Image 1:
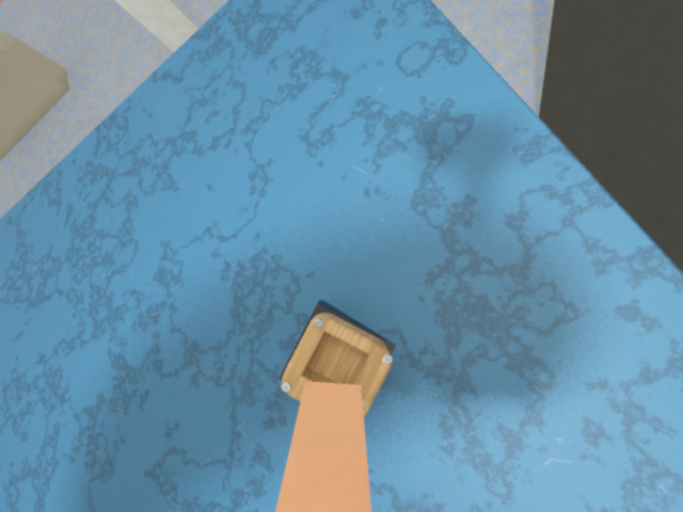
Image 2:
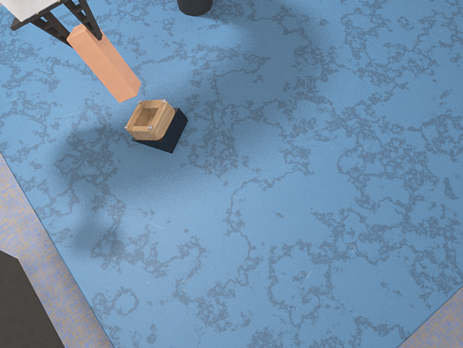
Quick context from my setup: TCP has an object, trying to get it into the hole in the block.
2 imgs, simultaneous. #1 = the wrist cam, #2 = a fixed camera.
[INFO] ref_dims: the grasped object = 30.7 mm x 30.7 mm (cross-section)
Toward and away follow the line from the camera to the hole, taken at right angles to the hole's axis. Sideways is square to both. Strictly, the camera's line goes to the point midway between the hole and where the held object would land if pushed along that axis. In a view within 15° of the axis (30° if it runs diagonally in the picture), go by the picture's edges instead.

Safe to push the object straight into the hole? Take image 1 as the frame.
Not yet. Tilt the object's rear end 8° nearer to the camera, pivoting on its tip. Twist it 23° clockwise, as seen from its rear end. Shift the object 11.6 mm nearer to the camera. Then push it straight in.
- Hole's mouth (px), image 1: (335, 365)
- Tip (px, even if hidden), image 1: (331, 407)
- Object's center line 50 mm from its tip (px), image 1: (326, 473)
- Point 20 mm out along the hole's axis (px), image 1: (334, 375)
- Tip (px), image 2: (130, 93)
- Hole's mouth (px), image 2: (145, 116)
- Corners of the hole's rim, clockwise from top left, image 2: (142, 107), (158, 107), (149, 125), (133, 125)
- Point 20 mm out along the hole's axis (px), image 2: (137, 107)
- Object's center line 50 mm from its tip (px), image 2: (108, 65)
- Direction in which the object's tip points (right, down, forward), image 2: [0.45, 0.63, 0.63]
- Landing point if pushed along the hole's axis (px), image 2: (147, 110)
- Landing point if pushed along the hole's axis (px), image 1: (332, 382)
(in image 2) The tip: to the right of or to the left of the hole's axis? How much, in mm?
Right, 7.4 mm
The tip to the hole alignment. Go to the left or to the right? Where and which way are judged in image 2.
Left
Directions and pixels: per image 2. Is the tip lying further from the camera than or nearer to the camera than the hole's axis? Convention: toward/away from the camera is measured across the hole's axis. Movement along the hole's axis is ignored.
Further
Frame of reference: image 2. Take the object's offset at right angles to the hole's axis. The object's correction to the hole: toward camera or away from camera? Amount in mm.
Toward camera, 9.0 mm.
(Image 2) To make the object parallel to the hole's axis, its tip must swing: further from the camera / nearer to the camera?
Further
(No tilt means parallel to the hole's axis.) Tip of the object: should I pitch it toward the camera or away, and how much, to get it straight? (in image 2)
Away, 6°
